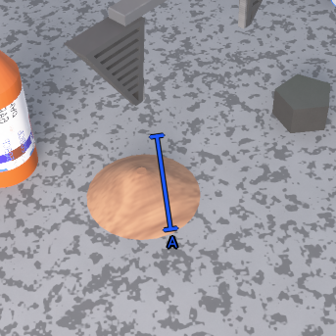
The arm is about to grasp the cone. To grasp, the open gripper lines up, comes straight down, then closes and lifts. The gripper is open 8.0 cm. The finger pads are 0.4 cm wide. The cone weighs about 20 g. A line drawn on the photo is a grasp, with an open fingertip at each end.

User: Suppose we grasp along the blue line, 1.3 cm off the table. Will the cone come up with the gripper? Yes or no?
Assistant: No
